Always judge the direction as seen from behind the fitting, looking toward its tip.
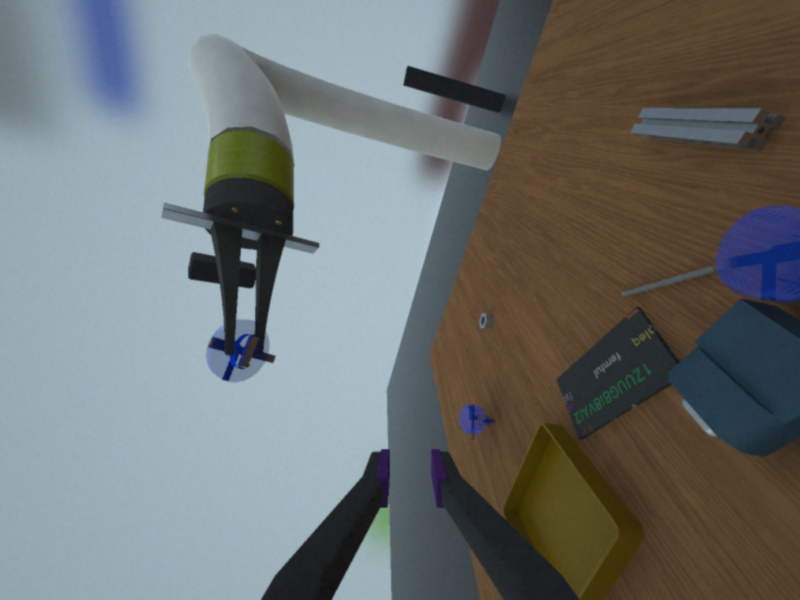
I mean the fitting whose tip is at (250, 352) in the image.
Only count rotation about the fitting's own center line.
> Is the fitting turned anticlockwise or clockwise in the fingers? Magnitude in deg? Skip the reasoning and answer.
anticlockwise, 14.0°
